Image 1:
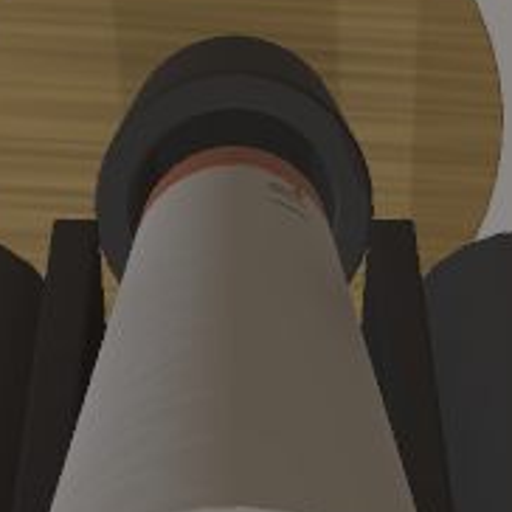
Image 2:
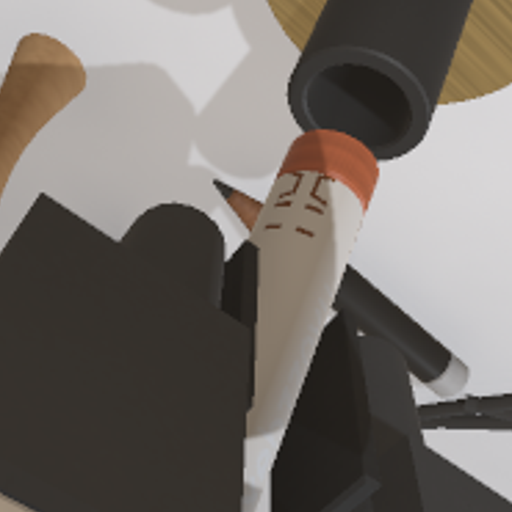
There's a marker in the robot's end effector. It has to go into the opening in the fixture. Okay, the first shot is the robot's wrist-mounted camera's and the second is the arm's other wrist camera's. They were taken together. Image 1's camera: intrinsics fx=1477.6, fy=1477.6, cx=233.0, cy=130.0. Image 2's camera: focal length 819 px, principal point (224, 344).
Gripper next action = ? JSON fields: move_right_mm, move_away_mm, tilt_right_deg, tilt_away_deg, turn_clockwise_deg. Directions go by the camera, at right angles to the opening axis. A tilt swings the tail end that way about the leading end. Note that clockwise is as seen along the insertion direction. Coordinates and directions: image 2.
{"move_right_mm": 0.0, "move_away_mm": -0.1, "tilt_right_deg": 0, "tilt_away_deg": 0, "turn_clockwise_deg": 0}
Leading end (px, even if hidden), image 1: (234, 237)
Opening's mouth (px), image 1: (234, 209)
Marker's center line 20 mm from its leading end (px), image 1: (233, 314)
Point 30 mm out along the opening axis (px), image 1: (234, 313)
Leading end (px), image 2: (334, 160)
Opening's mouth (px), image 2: (356, 109)
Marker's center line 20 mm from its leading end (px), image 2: (289, 272)
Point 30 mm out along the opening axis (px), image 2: (289, 270)
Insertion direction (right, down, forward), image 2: [0.35, -0.81, 0.46]
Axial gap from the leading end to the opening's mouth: 10 mm
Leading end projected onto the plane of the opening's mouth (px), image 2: (355, 109)
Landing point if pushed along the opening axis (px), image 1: (234, 208)
